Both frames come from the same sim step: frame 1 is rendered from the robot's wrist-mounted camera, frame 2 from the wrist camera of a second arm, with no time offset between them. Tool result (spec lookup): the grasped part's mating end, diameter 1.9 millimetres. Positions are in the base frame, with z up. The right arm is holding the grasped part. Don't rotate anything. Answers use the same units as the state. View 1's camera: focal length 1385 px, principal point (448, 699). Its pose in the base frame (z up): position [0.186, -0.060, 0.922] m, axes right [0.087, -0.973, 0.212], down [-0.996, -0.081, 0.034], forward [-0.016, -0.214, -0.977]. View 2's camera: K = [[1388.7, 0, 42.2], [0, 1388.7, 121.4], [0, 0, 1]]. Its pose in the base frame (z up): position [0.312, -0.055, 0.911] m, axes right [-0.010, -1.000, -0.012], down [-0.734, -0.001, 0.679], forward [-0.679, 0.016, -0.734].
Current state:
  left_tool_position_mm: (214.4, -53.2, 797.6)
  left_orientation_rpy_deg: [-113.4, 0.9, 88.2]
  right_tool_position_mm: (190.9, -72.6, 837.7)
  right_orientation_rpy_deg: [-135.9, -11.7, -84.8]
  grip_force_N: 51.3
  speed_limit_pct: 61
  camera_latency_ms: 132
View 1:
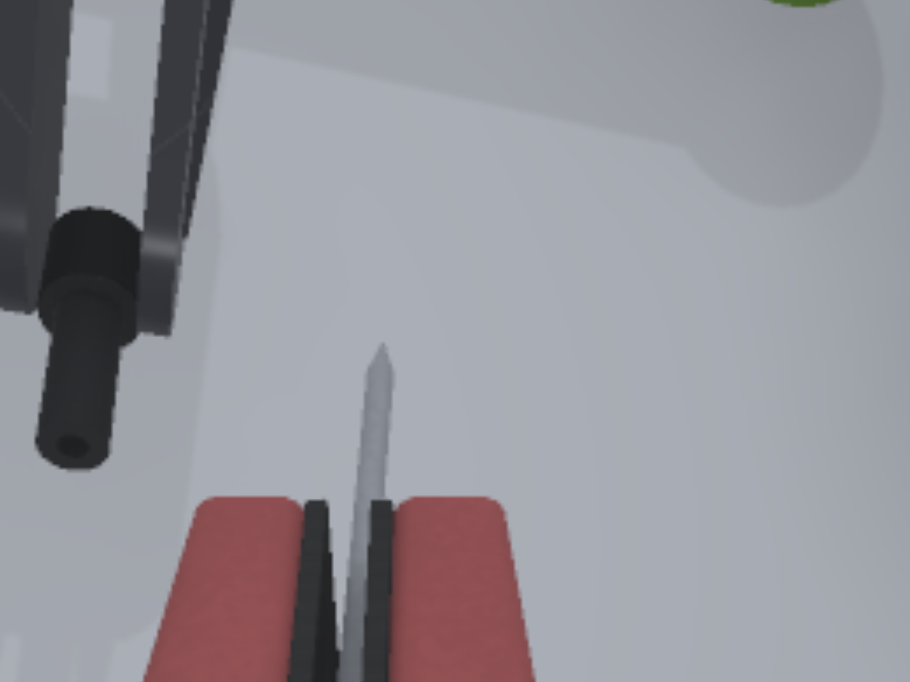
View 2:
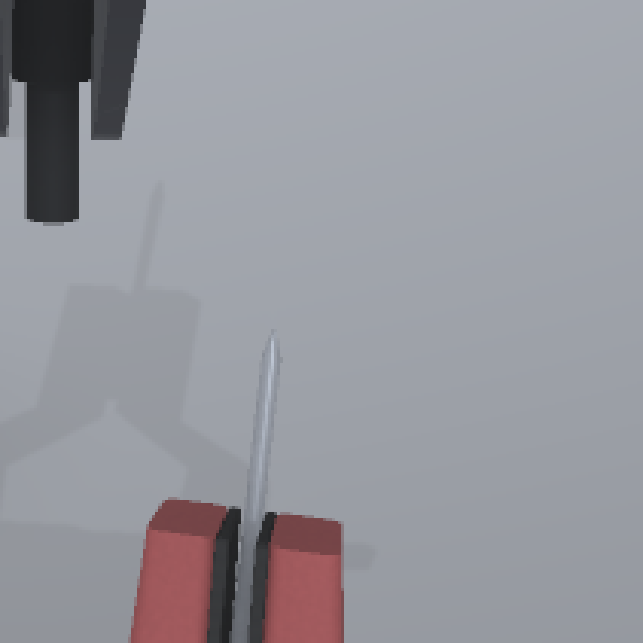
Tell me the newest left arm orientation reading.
[-113.4, 0.9, 88.2]
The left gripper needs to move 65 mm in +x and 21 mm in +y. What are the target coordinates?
(279.4, -32.2, 797.6)
